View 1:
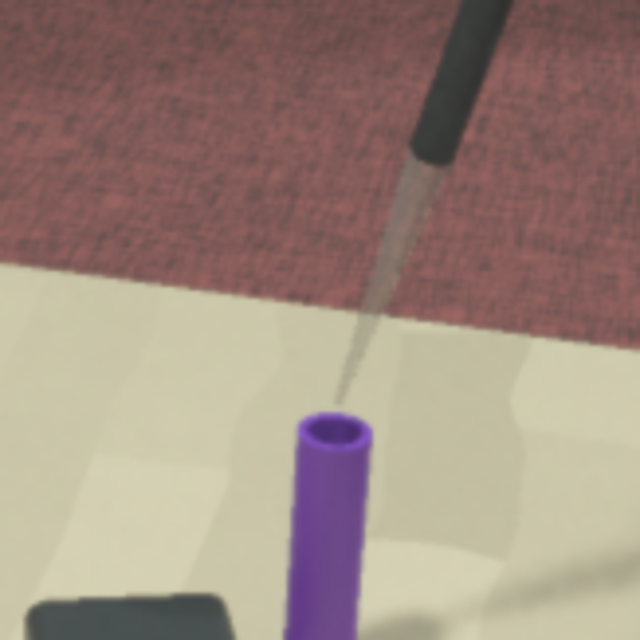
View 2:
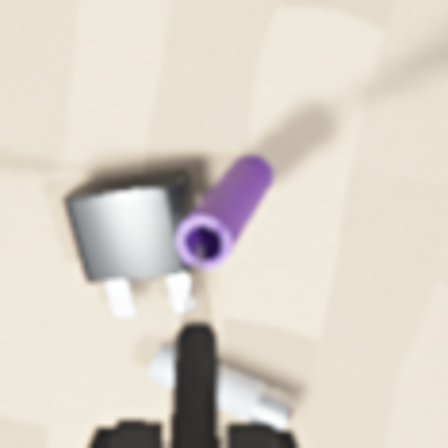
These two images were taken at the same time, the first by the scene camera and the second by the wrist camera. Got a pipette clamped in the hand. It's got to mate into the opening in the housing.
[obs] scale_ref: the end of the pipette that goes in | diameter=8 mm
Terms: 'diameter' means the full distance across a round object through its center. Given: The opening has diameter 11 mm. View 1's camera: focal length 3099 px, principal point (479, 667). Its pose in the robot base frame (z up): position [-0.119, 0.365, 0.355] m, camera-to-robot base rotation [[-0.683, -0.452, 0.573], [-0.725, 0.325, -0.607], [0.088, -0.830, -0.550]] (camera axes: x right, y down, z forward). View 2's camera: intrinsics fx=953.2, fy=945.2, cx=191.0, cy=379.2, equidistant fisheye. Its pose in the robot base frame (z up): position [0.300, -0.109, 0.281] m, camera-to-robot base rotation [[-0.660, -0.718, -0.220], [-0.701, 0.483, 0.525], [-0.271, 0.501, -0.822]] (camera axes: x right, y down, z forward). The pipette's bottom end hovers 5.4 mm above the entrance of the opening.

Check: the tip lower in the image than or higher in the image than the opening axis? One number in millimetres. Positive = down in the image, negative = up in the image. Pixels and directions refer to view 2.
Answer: -0.9

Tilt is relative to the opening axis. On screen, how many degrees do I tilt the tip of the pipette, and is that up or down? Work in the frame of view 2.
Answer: 3°, up

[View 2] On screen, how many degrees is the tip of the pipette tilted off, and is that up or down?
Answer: 3°, down

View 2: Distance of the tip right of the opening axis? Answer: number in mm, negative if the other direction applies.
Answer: 0.0

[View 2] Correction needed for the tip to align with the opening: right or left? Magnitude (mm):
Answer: 0.0 mm

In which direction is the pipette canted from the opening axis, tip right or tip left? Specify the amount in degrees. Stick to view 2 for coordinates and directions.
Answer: 15° left

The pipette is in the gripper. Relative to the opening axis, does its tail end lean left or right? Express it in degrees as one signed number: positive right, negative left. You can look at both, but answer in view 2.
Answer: 15

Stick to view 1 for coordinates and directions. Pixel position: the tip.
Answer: (337, 404)

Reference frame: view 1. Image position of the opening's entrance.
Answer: (334, 431)

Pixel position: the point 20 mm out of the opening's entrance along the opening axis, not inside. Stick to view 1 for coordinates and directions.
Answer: (341, 340)

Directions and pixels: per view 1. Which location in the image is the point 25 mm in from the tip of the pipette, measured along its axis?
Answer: (378, 292)

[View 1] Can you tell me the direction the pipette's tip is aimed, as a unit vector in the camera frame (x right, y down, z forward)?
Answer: [-0.34, 0.81, 0.47]

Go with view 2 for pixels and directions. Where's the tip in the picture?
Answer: (198, 248)

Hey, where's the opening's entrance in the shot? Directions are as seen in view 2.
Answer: (204, 243)

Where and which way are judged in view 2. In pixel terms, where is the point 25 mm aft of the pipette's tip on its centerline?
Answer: (198, 284)

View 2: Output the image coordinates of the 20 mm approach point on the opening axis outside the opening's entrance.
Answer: (182, 274)

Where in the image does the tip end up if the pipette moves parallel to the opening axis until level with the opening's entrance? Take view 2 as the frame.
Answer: (204, 240)

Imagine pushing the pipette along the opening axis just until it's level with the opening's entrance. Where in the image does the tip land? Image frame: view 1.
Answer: (335, 428)
